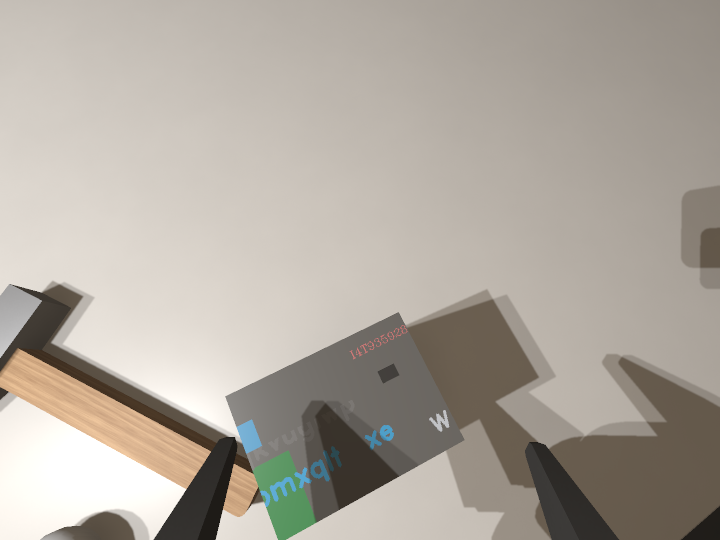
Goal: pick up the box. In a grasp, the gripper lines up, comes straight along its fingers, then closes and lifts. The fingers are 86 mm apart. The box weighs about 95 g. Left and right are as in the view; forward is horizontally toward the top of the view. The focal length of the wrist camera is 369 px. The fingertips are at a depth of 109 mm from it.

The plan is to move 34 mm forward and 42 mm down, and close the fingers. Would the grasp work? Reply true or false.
false

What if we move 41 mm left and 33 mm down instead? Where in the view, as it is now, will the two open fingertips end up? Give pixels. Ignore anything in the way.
[151, 428] and [379, 432]

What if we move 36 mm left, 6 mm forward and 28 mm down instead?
[161, 412] and [395, 416]

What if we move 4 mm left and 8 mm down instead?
[232, 437] and [504, 442]

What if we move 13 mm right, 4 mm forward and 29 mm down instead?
[295, 416] and [524, 420]

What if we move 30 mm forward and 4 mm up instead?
[241, 337] and [521, 343]

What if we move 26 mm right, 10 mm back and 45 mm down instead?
[331, 450] and [541, 453]

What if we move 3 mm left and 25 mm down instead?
[249, 429] and [488, 433]
